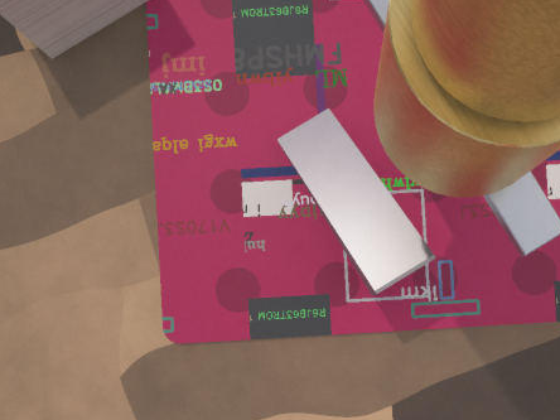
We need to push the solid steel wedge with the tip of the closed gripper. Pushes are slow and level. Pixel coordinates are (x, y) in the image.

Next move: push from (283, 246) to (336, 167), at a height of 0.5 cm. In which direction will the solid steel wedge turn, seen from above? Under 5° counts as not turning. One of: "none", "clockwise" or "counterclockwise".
clockwise
